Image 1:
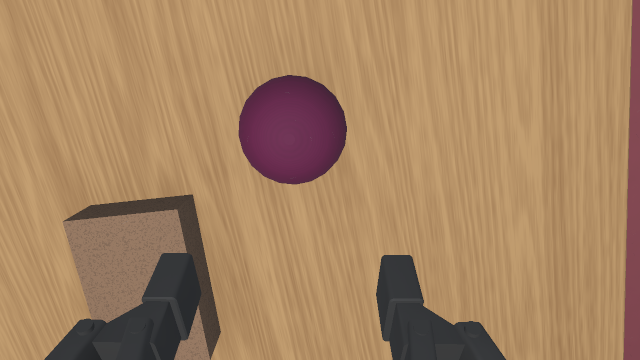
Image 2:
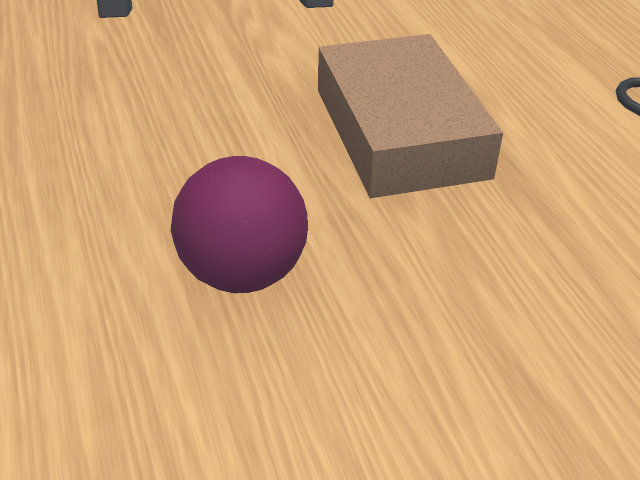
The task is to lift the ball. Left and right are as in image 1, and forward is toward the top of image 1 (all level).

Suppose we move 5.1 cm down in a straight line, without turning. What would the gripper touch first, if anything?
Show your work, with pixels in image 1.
Path of the gripper's tip: [288, 275] to [295, 223]
Height above the table: 10.3 cm to 5.2 cm
Nothing is in the way.
Answer: Nothing
